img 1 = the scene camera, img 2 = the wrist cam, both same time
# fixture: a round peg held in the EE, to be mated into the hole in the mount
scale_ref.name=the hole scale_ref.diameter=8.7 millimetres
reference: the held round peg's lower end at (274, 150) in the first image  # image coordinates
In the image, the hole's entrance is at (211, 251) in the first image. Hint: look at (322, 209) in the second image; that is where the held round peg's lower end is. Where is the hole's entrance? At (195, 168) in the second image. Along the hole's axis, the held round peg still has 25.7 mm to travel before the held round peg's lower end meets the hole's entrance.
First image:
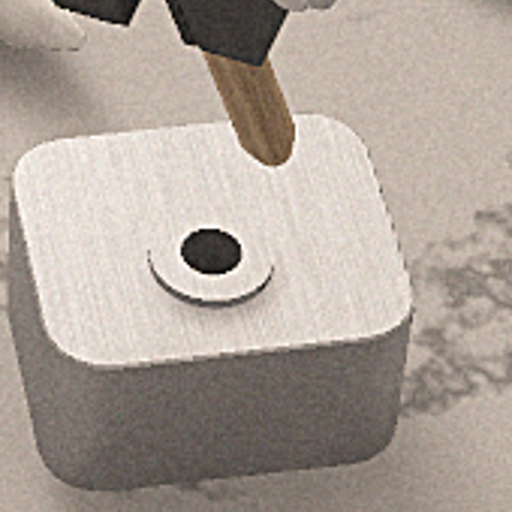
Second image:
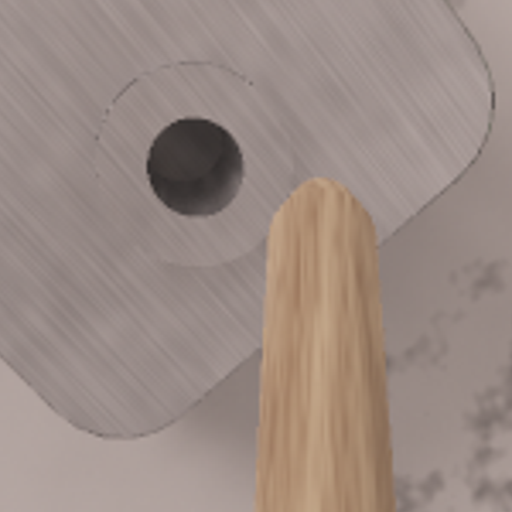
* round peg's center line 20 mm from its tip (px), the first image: (244, 76)
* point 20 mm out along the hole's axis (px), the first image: (219, 158)
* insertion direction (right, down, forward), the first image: [0.06, 0.72, 0.69]
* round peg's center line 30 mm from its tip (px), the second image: (324, 450)
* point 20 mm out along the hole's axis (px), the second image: (213, 205)
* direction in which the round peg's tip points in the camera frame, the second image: [-0.04, -0.67, 0.74]
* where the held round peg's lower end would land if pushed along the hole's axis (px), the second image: (279, 161)
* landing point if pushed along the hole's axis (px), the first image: (261, 271)

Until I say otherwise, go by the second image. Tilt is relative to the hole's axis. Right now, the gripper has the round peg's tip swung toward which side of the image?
Right

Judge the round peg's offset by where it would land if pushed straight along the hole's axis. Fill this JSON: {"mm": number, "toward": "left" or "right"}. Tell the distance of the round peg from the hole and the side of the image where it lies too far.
{"mm": 8, "toward": "right"}

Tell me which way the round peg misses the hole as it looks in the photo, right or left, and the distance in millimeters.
Right, 8 millimeters

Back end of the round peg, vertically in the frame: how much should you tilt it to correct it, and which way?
17°, up

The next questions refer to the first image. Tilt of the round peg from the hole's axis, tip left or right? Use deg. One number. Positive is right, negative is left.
14

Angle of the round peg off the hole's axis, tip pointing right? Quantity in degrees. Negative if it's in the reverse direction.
14
